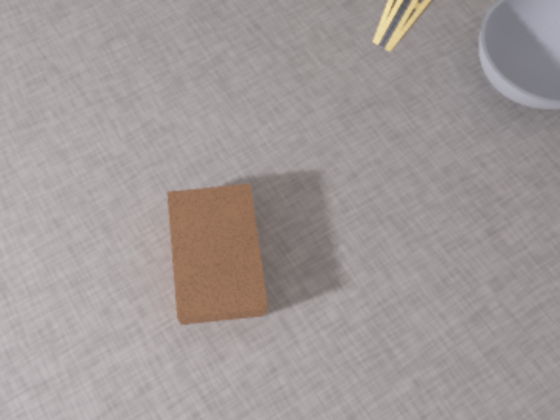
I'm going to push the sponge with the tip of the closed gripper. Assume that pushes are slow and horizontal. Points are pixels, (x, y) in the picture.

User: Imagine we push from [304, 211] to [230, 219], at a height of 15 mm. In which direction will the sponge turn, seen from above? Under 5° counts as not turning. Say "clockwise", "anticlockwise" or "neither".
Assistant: anticlockwise
